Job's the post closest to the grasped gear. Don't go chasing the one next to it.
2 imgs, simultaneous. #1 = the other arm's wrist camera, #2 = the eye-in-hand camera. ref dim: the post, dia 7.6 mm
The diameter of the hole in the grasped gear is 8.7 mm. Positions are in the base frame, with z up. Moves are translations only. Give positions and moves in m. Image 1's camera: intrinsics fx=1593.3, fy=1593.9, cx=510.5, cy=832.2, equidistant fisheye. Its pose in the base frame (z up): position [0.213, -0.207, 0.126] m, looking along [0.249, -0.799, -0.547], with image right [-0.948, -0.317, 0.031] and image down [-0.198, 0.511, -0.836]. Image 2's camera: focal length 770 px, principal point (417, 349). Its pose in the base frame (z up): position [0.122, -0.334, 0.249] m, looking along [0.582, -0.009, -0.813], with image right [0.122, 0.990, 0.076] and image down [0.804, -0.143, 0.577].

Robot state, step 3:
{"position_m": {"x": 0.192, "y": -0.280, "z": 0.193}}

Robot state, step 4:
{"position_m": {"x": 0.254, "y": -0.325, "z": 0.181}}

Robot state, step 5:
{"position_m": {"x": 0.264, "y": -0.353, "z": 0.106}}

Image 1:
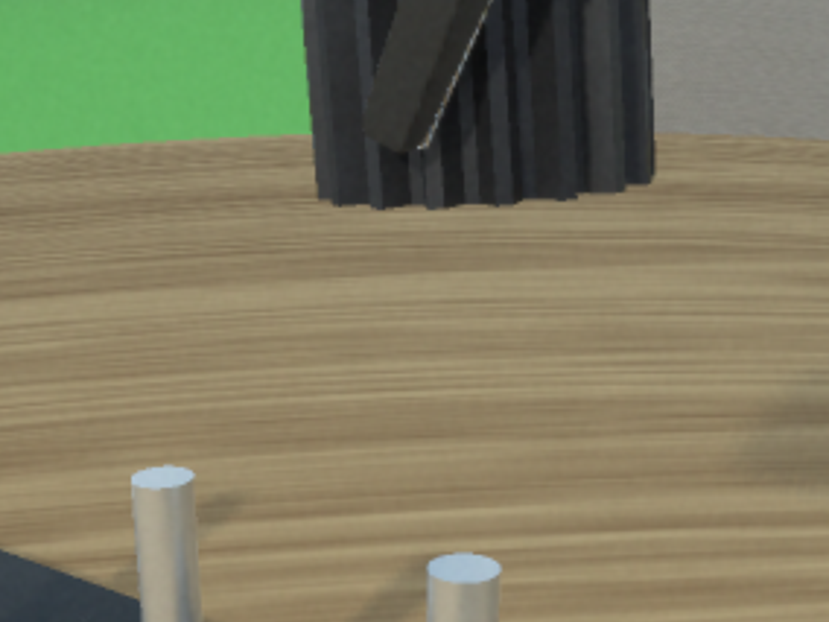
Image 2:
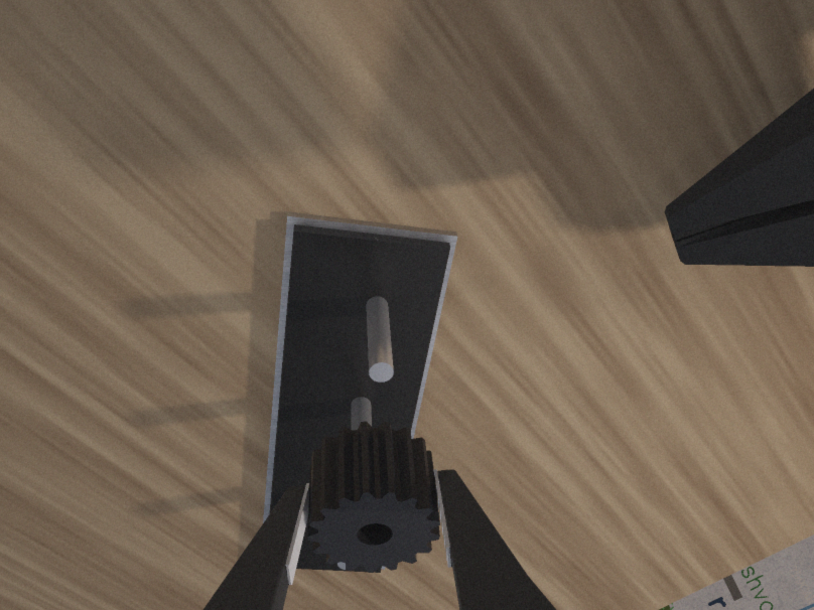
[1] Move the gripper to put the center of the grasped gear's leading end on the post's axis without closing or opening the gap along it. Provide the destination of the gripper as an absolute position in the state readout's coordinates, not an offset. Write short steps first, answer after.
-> Now at {"x": 0.264, "y": -0.353, "z": 0.106}
Move by {"x": 0.000, "y": 0.004, "z": 0.000}
x: 0.264 + 0.000 = 0.264
y: -0.353 + 0.004 = -0.349
z: 0.106 + 0.000 = 0.106
Answer: {"x": 0.264, "y": -0.349, "z": 0.106}
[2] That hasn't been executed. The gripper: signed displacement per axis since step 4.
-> {"x": 0.010, "y": -0.028, "z": -0.075}
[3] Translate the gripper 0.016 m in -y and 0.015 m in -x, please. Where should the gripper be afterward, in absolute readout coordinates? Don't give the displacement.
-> {"x": 0.249, "y": -0.369, "z": 0.106}
